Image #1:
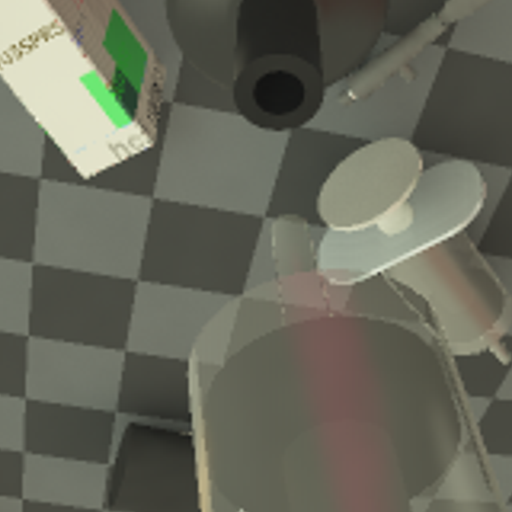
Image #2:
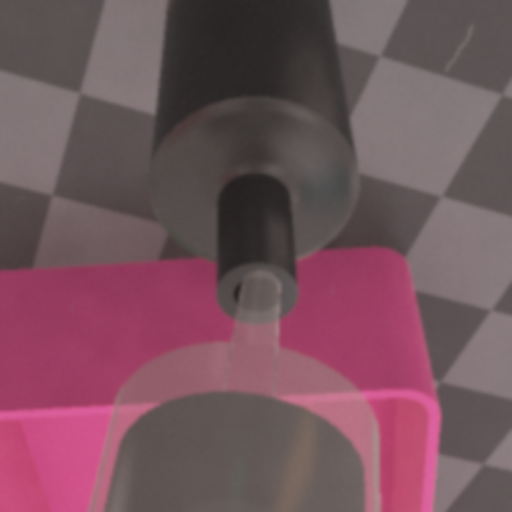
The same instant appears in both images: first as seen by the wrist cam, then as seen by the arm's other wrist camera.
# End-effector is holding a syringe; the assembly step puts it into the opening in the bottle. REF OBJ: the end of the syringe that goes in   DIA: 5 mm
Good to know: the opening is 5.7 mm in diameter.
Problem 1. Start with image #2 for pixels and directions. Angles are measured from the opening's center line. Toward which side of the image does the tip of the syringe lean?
Right

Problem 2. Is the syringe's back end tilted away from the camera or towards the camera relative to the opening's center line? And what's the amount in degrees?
Away, 0.3°

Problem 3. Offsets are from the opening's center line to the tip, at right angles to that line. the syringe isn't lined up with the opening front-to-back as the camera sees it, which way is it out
forward, toward the camera

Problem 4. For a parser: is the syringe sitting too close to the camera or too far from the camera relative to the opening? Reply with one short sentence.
It is too close to the camera.
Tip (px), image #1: (289, 228)
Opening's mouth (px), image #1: (279, 93)
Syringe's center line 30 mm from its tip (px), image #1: (336, 450)
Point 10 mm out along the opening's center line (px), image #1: (280, 146)
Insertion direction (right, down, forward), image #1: [-0.13, -0.65, 0.75]
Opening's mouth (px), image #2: (257, 294)
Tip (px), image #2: (261, 284)
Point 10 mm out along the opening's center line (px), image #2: (259, 354)
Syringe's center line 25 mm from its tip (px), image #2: (239, 478)
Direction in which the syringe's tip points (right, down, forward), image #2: [0.10, -0.67, 0.74]
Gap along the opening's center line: 10.2 mm
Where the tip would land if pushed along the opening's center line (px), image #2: (259, 224)
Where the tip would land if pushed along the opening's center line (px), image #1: (286, 171)
